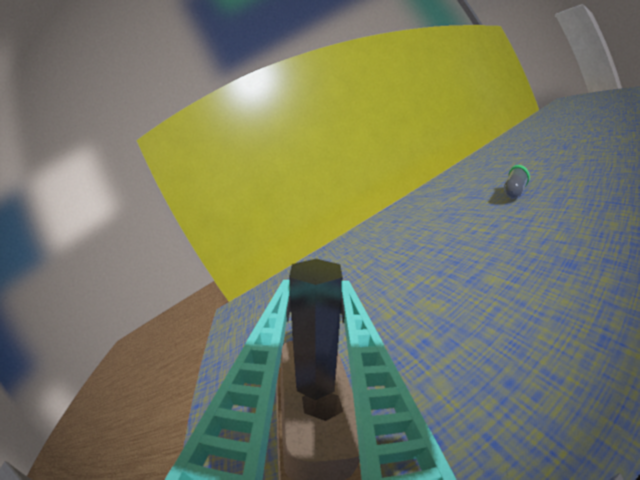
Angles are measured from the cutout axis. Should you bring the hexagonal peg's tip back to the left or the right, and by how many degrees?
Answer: The left, 5°
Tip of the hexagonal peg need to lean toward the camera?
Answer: Yes
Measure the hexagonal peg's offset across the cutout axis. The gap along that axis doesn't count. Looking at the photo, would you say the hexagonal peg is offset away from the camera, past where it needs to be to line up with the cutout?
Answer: Yes
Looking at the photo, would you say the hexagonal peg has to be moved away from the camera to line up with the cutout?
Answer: No
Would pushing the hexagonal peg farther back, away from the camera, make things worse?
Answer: Yes
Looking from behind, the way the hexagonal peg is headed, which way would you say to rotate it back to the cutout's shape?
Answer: Counterclockwise.
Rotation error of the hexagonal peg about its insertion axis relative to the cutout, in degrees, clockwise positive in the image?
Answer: +8
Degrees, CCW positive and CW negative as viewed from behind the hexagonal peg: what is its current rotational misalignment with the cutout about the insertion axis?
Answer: -8°
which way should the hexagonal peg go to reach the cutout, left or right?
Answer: right
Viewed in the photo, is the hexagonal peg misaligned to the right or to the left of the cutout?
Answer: Left
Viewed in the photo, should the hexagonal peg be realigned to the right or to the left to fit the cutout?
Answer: Right
